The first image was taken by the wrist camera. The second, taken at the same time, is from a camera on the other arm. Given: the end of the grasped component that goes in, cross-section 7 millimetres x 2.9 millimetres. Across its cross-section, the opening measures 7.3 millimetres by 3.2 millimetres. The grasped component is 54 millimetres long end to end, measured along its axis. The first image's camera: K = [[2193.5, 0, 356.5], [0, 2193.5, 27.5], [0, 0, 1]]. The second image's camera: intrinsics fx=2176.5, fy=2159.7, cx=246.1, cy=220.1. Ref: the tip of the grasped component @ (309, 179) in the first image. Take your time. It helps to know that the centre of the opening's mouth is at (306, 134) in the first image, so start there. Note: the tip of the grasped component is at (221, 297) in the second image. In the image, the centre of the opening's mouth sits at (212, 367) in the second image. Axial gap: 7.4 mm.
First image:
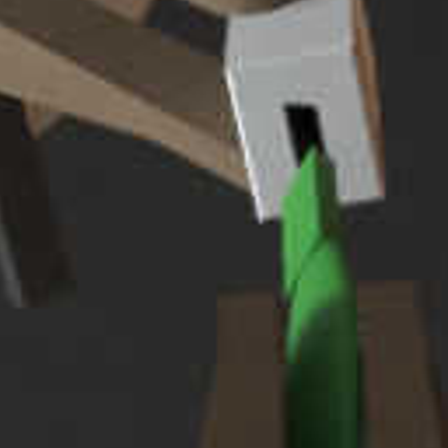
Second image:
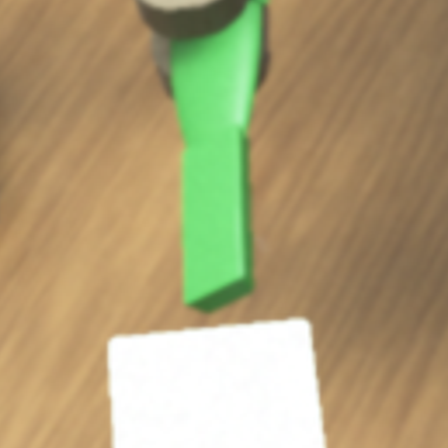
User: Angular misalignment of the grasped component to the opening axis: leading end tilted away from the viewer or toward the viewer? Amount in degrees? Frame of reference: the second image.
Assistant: 1° toward
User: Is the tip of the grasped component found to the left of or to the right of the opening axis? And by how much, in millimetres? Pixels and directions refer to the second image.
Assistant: 1.5 mm right
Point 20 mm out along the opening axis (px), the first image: (306, 222)
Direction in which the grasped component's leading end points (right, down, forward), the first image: [-0.05, -0.40, 0.91]
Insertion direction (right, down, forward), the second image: [0.09, 0.81, -0.59]
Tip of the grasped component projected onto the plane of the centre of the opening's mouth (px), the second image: (228, 366)
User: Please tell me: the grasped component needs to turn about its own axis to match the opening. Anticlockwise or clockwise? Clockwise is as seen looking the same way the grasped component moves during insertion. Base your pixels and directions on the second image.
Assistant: Anticlockwise
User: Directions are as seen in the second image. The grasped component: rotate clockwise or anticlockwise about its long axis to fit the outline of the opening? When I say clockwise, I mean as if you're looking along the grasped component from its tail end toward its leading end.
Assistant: Anticlockwise
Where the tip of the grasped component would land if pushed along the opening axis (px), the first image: (309, 148)
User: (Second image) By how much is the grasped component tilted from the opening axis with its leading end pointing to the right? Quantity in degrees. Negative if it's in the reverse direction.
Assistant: -3
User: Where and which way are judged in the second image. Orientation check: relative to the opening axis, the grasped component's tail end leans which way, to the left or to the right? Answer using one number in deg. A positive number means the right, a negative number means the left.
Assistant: +3
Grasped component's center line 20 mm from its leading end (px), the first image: (317, 285)
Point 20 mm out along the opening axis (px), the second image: (195, 188)
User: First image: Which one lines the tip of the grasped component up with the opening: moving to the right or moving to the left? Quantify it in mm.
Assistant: 0.3 mm left
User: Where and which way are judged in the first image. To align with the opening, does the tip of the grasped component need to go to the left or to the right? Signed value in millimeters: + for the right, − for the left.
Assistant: -0.3
